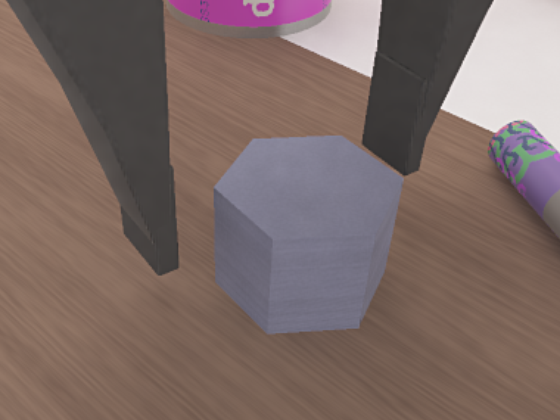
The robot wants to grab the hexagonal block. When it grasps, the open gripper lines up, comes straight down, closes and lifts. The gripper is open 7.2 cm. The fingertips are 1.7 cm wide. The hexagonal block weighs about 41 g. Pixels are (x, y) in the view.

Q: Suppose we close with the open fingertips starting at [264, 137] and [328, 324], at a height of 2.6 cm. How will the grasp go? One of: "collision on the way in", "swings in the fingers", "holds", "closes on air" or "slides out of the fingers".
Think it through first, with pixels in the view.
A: Way in: clear.
The fingers overlap it by 0.6 cm from their tips.
Width at the pads: 4.0 cm
Once gripped, the pads press on it head-on.
Weight: about 41 g
Center of mass: [304, 232], 0.6 cm horizontally from the middle of where it's gripped
The pads can hold that.
Answer: holds
